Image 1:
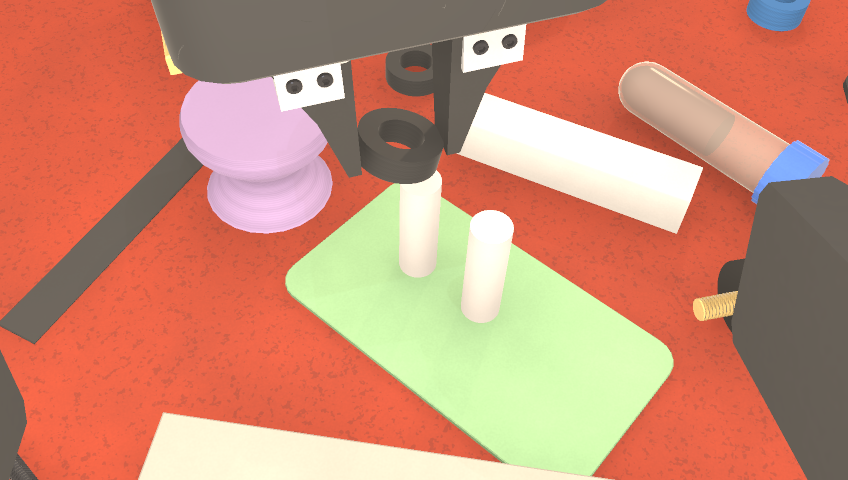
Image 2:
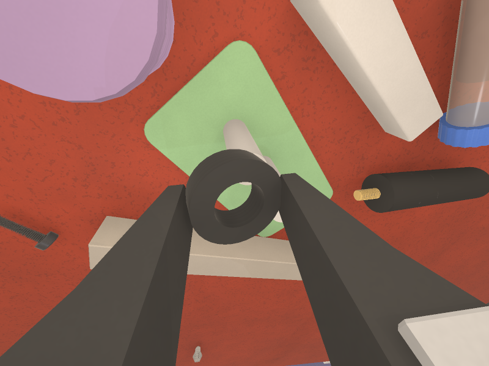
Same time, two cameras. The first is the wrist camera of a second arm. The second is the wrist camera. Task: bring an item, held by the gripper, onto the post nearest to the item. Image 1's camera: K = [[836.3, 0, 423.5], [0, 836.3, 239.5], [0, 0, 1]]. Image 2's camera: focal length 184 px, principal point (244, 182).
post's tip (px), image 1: (421, 180)
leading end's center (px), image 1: (395, 156)
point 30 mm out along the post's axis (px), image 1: (423, 111)
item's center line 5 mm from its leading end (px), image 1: (398, 143)
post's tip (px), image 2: (249, 169)
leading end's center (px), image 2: (230, 190)
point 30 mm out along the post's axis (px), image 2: (272, 231)
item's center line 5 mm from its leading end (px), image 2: (235, 198)
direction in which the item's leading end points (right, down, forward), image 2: [-0.38, -0.44, 0.81]
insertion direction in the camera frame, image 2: [-0.16, -0.55, 0.82]
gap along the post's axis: 12 mm
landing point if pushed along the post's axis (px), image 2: (226, 170)
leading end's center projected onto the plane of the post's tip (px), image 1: (395, 183)
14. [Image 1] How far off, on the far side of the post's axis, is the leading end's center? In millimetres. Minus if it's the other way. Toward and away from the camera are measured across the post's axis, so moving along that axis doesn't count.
-2
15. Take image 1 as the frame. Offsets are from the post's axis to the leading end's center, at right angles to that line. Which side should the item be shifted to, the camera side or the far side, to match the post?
The far side, 2 mm.
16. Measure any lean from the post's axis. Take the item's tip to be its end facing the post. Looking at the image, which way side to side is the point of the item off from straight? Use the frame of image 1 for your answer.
Left
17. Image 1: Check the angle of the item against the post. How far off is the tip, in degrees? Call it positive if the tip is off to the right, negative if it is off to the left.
-11.4°
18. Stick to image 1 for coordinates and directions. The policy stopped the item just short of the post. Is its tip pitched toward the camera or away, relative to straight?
Its tip is pitched toward the camera.
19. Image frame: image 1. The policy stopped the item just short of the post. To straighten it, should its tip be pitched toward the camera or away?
Its tip should be pitched away from the camera.
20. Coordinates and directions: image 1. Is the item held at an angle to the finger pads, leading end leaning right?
no
